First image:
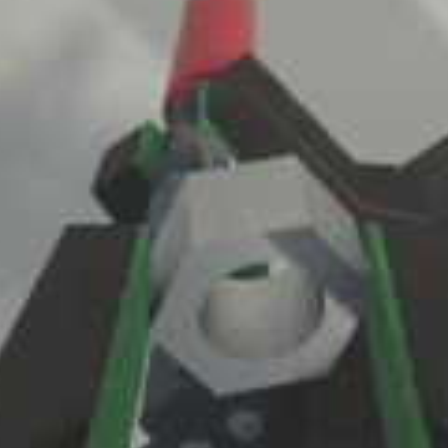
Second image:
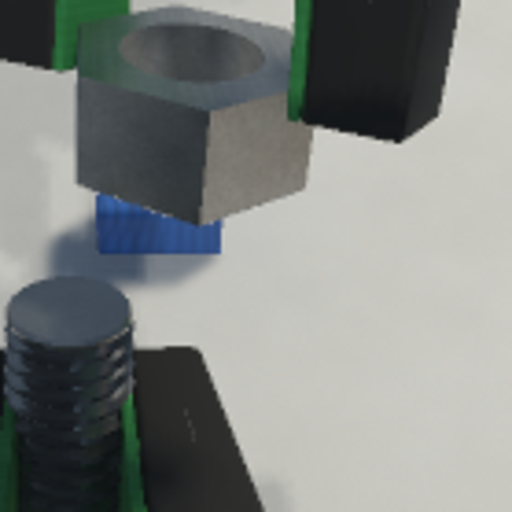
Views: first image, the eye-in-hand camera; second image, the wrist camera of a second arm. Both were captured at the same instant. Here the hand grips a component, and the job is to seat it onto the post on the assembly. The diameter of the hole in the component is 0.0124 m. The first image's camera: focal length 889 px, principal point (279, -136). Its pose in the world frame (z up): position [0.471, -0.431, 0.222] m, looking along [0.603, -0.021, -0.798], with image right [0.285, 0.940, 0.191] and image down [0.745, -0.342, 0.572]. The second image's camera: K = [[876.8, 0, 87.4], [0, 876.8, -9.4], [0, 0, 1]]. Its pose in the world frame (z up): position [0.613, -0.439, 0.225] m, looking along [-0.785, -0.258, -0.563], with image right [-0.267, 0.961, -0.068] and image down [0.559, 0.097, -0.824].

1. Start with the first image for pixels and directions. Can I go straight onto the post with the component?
Not yet. Swing the component's rear end 7° left and 6° toward the camera, pivoting on its leading end. Shift the component 6.5 mm left and 7.8 mm away from the camera. Then slide it straight on.

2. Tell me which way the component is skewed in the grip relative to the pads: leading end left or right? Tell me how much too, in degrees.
7° left
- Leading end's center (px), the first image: (251, 235)
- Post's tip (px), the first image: (195, 217)
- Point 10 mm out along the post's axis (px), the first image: (188, 271)
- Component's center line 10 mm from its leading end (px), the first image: (262, 311)
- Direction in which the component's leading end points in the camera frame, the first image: [-0.14, -0.34, 0.93]
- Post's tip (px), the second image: (69, 306)
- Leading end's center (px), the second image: (182, 155)
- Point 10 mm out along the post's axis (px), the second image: (69, 202)
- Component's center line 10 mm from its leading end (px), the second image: (191, 52)
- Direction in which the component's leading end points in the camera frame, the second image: [-0.03, 0.94, 0.34]
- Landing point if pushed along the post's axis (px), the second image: (178, 296)
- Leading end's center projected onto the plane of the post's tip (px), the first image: (252, 163)

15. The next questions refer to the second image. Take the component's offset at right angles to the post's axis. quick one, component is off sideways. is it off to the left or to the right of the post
to the right

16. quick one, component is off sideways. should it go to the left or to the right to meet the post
to the left
